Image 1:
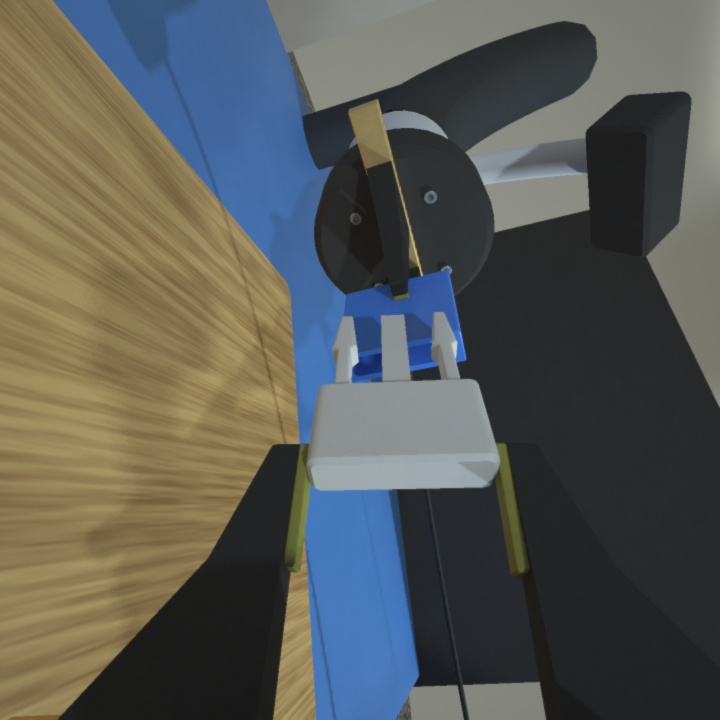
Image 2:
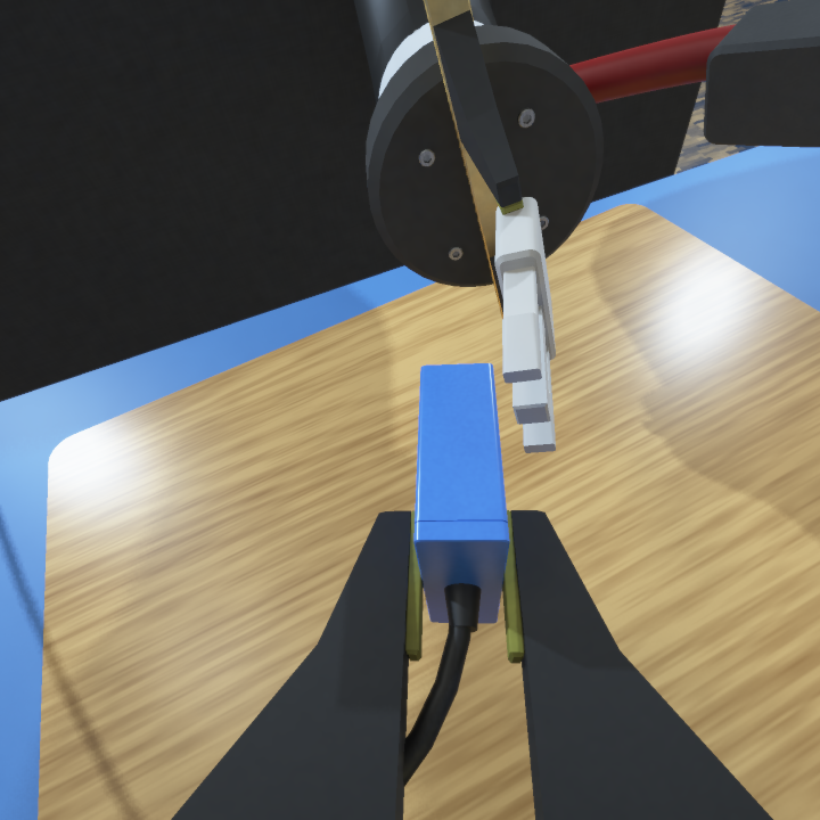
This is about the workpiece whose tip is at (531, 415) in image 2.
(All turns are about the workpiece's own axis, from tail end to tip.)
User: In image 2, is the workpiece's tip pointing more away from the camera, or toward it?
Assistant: Toward
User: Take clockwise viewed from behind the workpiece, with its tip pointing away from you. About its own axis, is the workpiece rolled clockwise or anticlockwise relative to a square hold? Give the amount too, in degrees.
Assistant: 0°
